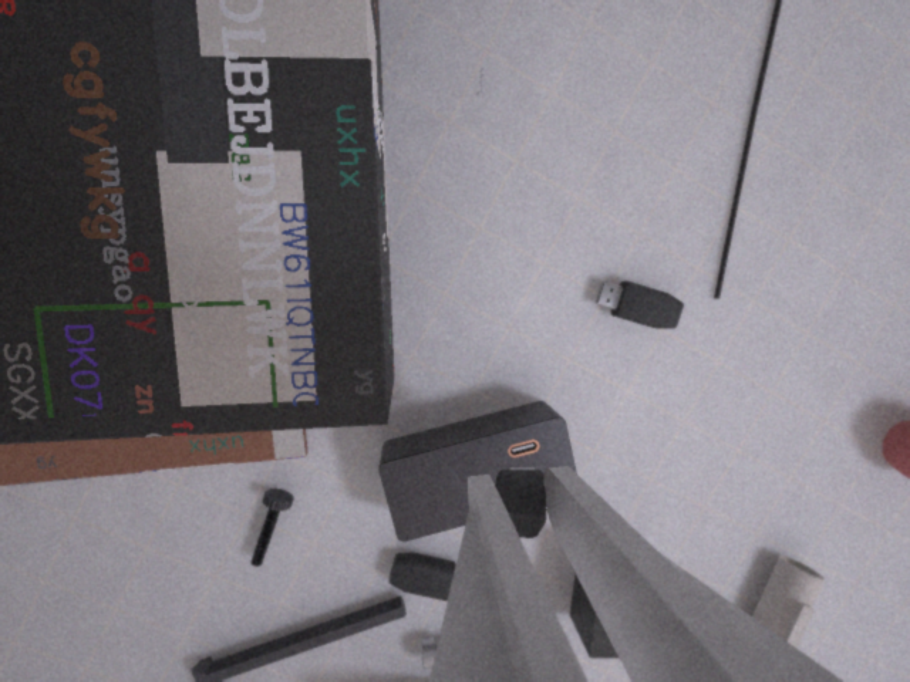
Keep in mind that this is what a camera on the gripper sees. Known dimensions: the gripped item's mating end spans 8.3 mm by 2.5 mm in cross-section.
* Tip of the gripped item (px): x=522, y=471
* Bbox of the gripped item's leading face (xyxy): [507, 466, 537, 475]
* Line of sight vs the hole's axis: 23 degrees
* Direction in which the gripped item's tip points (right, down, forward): [0.17, -0.17, 0.97]
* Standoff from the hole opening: 16 mm
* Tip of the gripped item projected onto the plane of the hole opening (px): x=510, y=451
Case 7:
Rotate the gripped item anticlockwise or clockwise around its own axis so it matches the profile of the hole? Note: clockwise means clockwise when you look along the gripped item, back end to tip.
Anticlockwise
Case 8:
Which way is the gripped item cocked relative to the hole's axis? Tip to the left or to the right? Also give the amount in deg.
Right, 15 degrees
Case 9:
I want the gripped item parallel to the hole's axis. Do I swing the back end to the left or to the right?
Right
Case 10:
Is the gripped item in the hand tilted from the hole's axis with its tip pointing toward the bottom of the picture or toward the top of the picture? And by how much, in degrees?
Up, 3 degrees
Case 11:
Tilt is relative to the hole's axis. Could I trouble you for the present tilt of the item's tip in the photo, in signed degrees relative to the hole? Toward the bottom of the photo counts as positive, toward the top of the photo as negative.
-3°
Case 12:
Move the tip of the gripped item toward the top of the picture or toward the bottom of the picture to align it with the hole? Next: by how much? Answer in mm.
Up, 1 mm
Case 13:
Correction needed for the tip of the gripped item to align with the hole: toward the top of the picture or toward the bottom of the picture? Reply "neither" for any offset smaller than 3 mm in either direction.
neither
